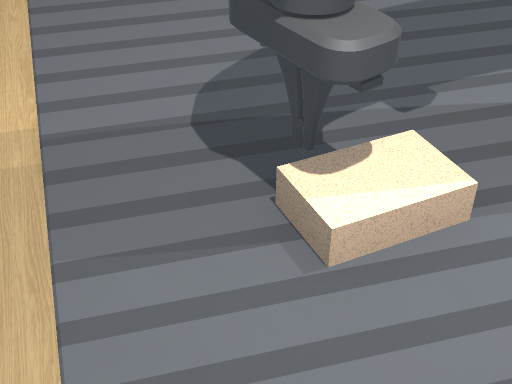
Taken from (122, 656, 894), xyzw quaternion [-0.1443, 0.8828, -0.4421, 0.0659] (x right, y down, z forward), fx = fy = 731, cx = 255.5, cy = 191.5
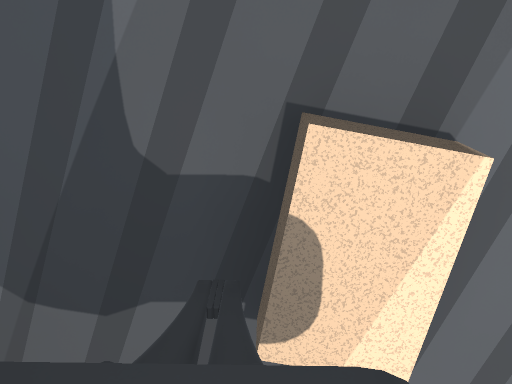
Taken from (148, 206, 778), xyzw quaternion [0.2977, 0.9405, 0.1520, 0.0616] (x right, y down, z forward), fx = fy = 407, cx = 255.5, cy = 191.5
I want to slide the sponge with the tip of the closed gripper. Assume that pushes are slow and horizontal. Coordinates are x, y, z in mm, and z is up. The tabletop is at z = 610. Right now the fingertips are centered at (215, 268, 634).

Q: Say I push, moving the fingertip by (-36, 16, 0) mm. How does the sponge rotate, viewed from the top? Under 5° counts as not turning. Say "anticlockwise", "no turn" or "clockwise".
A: no turn

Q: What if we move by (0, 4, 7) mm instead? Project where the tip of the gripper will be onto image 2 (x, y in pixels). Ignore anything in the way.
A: (223, 302)
